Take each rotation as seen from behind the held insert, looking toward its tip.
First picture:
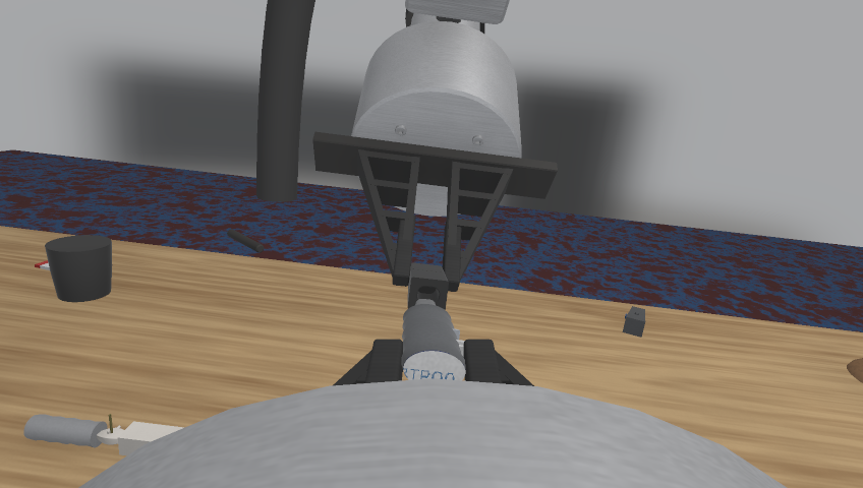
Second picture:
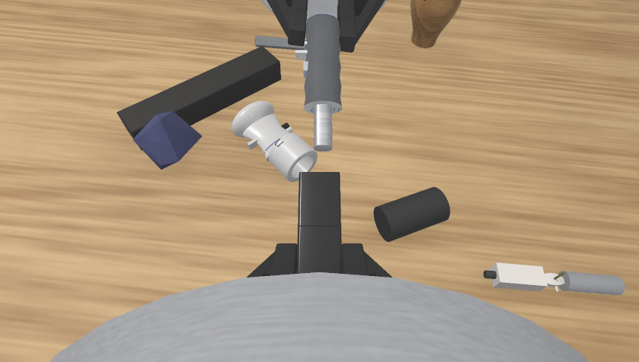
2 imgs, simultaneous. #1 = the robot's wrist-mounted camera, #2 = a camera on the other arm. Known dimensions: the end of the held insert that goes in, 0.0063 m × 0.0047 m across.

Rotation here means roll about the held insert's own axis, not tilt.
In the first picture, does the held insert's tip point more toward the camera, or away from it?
Away
